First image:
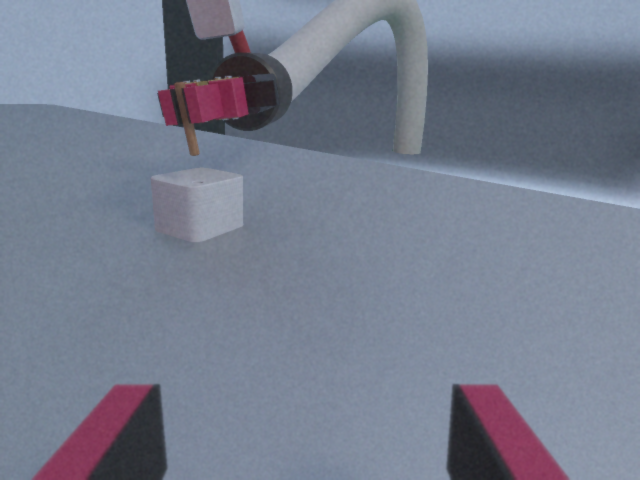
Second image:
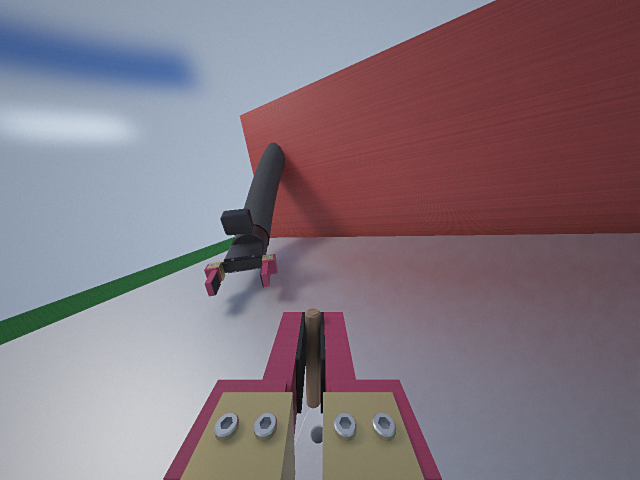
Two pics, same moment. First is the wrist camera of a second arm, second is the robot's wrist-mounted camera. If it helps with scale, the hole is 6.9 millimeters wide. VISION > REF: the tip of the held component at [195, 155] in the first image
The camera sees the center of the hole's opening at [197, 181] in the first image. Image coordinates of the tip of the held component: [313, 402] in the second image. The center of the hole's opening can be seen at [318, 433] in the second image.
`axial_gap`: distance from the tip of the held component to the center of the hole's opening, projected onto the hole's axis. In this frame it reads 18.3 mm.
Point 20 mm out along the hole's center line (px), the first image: [196, 152]
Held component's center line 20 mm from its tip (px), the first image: [188, 124]
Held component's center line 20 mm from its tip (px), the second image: [313, 365]
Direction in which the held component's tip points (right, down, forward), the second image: [0.00, 0.98, 0.21]
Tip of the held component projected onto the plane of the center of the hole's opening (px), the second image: [319, 431]
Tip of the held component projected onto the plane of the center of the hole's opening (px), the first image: [196, 182]
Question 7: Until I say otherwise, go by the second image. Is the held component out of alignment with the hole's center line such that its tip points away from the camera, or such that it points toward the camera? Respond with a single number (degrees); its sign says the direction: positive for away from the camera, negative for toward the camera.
-1
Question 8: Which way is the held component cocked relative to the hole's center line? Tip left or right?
Left
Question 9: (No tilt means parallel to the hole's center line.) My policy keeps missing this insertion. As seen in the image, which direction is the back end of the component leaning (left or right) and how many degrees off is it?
Right, 10 degrees
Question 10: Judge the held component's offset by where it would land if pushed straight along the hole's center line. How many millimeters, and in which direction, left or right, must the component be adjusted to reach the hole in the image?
1 mm, left
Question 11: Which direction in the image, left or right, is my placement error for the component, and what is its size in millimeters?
Right, 1 mm
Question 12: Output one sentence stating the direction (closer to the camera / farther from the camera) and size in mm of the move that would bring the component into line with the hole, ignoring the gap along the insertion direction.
Move it 1 mm closer to the camera.
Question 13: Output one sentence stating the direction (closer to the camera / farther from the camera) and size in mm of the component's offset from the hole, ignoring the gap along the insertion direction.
The component is 1 mm farther from the camera.
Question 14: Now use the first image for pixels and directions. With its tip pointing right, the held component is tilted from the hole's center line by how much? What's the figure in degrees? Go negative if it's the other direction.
10
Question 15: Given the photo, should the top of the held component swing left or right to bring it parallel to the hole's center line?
Right
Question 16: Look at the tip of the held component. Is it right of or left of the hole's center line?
Left
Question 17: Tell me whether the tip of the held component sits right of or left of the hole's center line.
Left
